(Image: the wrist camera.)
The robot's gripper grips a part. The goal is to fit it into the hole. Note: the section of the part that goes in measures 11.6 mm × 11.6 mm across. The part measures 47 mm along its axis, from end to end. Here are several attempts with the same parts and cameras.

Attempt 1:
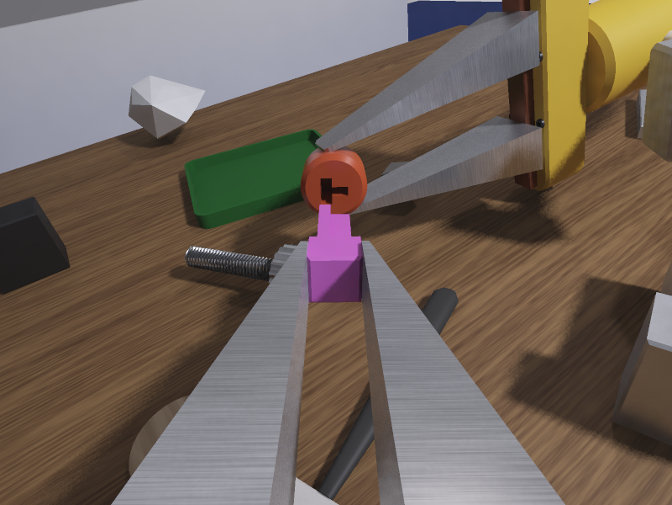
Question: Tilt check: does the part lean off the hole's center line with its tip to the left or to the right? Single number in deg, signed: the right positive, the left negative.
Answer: 0

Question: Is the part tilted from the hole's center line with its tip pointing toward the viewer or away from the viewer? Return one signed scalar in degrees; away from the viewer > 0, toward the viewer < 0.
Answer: 0

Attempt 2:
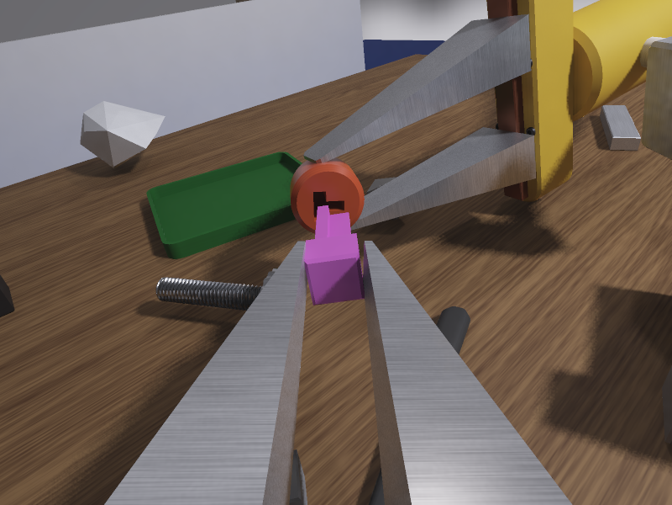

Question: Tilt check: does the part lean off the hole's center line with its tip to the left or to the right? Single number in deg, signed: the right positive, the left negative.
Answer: 7

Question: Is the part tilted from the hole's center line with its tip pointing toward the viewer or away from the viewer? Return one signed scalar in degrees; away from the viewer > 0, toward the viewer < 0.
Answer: -2

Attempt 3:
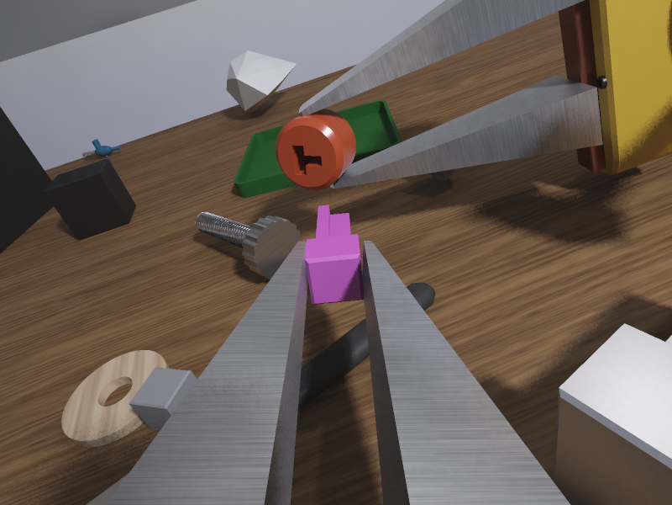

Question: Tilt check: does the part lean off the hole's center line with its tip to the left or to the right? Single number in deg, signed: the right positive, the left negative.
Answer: -20

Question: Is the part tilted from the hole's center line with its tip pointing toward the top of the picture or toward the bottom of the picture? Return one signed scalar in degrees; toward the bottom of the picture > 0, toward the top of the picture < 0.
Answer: 3

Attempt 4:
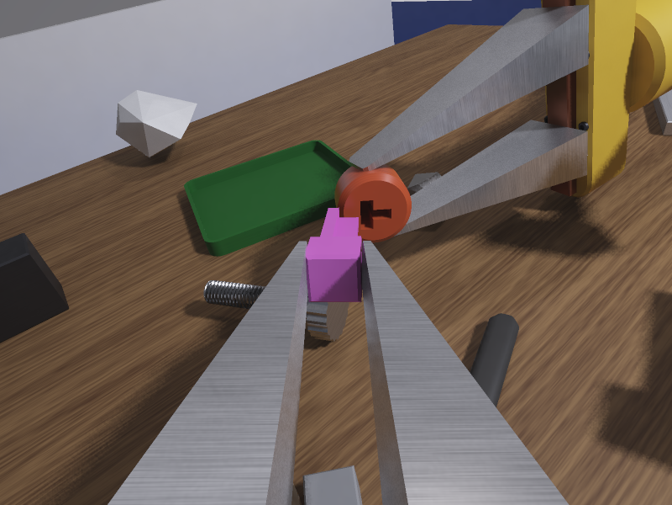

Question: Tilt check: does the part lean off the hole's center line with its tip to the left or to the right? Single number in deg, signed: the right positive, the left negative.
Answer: 8

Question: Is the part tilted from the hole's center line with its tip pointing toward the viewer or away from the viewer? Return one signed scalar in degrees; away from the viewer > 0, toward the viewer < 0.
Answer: 4

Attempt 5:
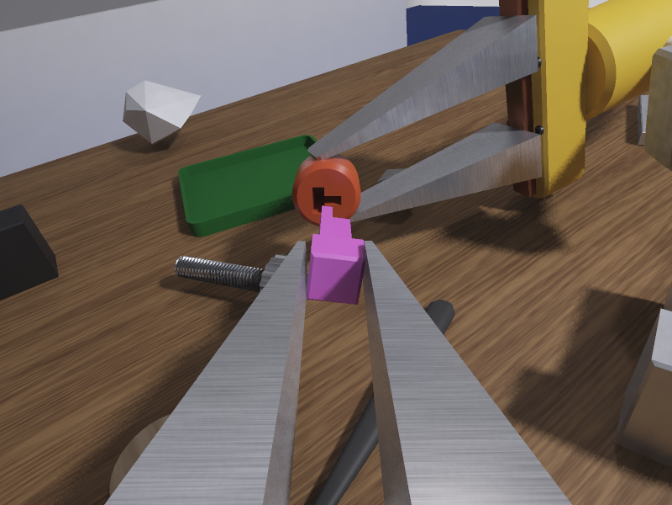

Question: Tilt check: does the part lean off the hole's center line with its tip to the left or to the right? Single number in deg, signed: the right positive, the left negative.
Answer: 0

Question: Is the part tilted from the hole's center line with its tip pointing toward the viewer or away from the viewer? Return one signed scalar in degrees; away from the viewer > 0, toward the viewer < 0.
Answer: 2

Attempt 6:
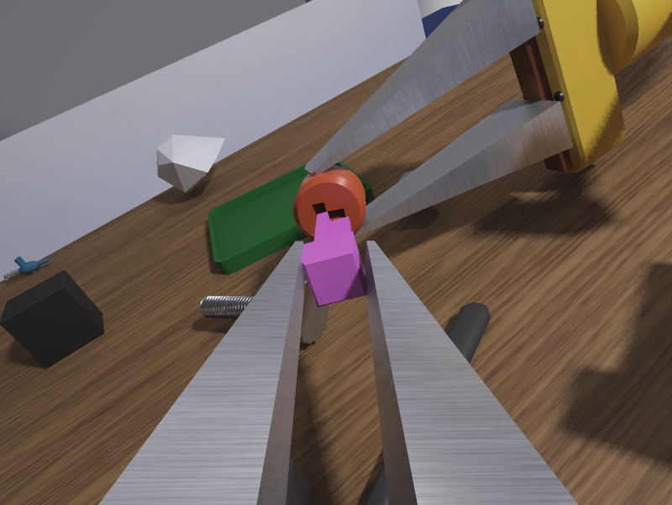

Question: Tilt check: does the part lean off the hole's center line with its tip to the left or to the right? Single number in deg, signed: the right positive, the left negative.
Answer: -3

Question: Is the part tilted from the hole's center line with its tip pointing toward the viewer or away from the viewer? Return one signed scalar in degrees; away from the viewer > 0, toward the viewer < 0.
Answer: 1

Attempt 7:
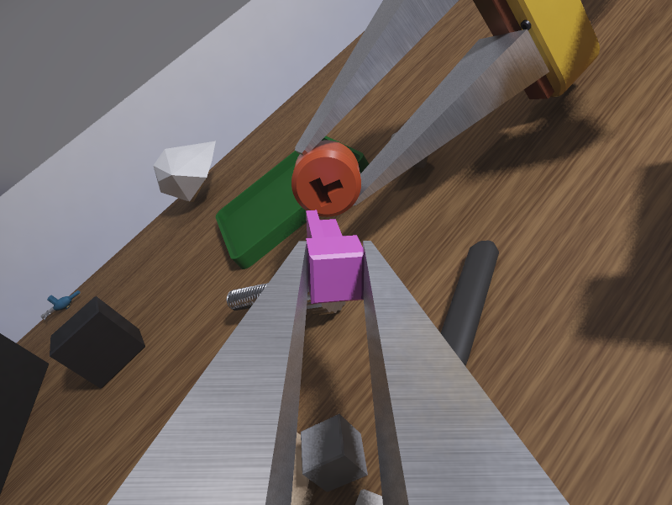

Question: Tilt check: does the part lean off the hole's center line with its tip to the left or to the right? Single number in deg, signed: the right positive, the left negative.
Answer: -7

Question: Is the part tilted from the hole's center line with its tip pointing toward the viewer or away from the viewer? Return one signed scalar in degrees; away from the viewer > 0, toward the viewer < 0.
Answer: 4

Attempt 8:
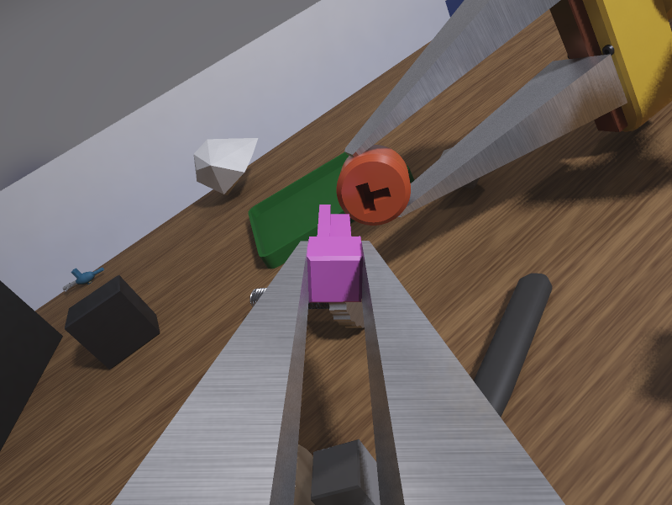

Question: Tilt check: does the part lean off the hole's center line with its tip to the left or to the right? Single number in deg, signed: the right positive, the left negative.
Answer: -6

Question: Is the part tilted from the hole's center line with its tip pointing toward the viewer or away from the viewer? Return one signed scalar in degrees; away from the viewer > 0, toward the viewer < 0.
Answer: -1
